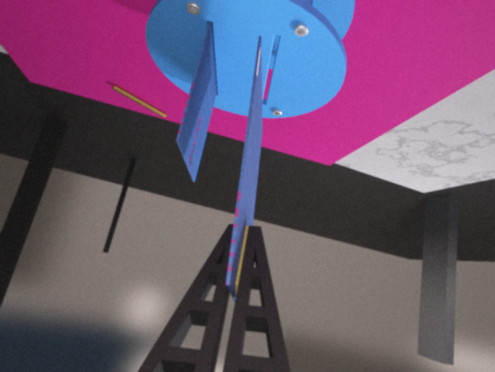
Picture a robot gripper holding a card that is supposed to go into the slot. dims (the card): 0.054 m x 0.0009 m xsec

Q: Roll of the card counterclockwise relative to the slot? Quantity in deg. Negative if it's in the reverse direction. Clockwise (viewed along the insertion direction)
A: 8
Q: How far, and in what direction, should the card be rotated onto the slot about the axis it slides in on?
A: 8 degrees clockwise
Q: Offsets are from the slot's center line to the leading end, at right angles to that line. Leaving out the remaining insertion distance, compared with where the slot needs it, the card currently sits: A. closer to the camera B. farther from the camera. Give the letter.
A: A
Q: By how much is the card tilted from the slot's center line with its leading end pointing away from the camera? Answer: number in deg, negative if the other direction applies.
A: 13
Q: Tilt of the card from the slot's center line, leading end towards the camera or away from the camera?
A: away
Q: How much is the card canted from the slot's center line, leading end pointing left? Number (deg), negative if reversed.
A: 4
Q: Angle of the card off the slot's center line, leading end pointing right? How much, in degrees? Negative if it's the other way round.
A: -4
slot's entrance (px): (269, 76)
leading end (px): (261, 91)
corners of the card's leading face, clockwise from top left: (258, 39), (261, 39), (262, 130), (260, 129)
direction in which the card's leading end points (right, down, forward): [0.10, -0.88, 0.47]
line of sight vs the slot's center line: 56°
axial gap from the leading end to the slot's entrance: 17.1 mm
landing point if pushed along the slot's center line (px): (268, 57)
